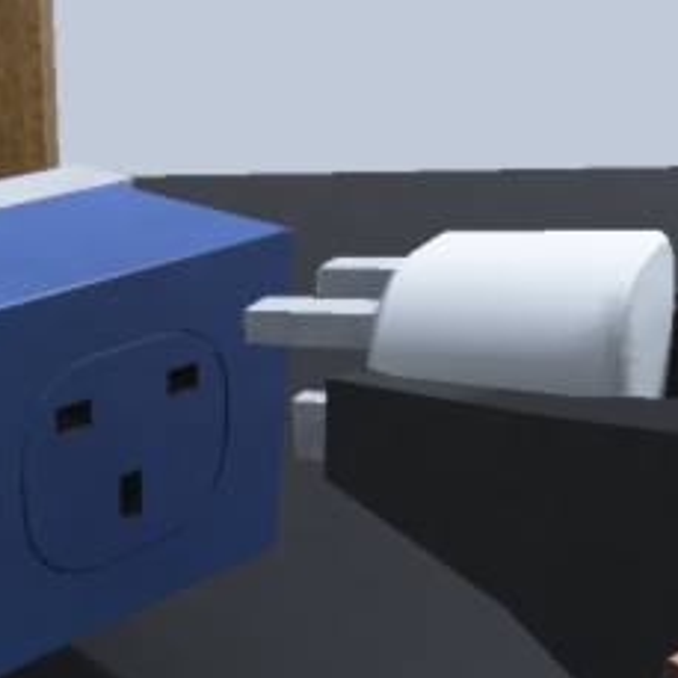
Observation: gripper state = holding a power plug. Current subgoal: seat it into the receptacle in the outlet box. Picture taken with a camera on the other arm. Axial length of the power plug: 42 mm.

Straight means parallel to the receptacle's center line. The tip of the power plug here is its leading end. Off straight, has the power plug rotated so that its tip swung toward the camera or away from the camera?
Toward the camera

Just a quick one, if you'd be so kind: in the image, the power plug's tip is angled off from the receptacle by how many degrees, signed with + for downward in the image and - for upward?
+16.1°

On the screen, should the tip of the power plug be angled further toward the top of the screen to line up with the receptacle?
Yes

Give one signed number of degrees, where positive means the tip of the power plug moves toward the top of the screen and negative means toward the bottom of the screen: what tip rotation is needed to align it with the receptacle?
16.1

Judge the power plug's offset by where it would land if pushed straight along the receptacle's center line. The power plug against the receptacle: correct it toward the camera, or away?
away

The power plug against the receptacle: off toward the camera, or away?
toward the camera

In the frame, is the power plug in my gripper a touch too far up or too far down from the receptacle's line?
up

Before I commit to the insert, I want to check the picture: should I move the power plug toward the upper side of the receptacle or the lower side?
Move it toward the lower side in the picture.
